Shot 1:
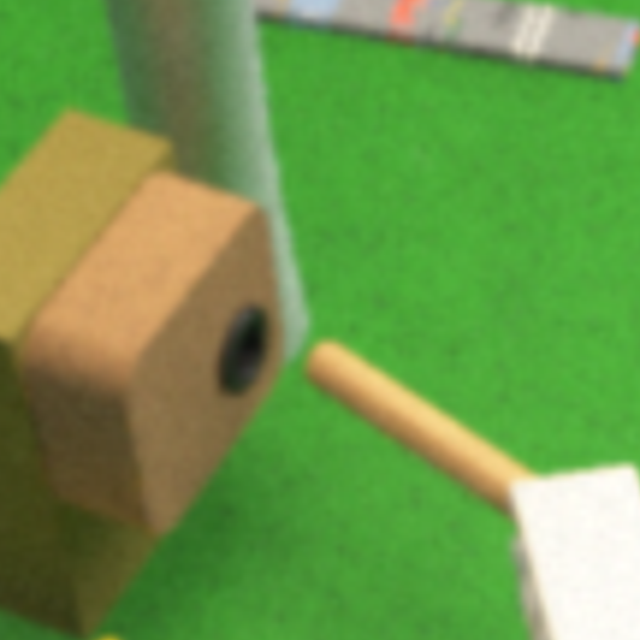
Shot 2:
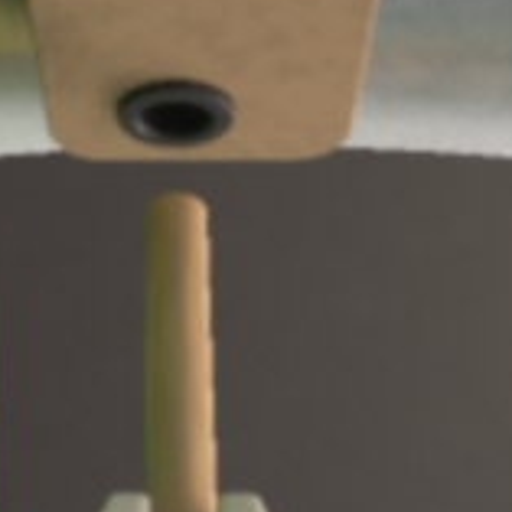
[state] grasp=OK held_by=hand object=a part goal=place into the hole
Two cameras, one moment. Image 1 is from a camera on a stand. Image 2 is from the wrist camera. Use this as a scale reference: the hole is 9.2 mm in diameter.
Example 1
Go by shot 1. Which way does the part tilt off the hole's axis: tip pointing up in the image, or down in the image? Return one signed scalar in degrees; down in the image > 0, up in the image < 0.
-13
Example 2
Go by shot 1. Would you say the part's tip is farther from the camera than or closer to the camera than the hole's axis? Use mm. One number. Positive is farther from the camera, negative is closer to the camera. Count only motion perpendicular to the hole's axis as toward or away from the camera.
2
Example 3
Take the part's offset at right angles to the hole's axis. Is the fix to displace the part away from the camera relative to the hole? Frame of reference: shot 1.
No
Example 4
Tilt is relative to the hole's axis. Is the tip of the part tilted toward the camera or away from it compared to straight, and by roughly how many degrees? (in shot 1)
Away from the camera, 12°
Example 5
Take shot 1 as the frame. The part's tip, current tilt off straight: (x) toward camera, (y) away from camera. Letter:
y
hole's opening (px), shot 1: (249, 352)
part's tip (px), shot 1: (321, 363)
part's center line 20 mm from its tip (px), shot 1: (412, 424)
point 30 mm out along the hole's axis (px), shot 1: (419, 410)
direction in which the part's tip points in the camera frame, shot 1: [-0.75, -0.55, 0.37]
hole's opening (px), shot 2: (175, 121)
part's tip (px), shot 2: (176, 213)
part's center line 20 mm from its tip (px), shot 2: (178, 338)
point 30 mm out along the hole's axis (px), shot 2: (176, 345)
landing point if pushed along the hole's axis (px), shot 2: (175, 131)
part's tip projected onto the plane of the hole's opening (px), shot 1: (257, 341)
